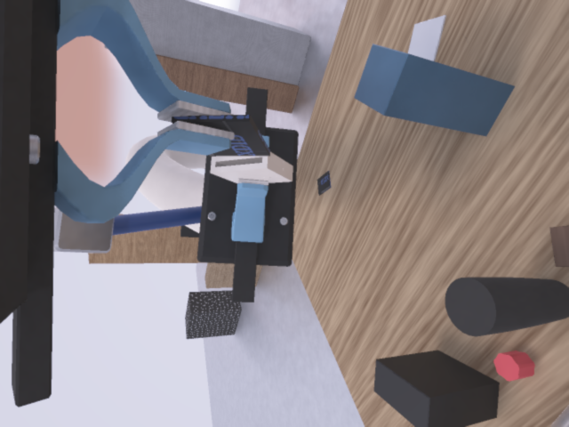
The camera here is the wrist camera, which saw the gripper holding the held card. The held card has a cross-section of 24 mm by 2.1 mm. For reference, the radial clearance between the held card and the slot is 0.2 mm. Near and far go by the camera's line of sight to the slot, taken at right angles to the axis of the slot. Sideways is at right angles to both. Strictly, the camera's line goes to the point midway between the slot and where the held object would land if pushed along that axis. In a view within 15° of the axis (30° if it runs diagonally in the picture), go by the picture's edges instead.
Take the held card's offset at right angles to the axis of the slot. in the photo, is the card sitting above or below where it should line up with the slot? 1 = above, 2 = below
1

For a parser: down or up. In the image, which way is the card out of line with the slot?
up

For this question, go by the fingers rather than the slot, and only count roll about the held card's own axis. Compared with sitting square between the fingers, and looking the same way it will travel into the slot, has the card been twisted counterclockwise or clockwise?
clockwise

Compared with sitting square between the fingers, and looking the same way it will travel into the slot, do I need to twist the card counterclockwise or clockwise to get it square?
counterclockwise

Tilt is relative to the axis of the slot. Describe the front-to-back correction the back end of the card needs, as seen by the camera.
Leaning away from the camera

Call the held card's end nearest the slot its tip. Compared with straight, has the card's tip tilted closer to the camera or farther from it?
Farther from the camera.

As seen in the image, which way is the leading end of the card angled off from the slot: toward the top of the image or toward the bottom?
bottom

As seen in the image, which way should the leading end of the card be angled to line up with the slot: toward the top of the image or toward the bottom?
top

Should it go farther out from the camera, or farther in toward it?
Farther out from the camera, 8.0 mm.
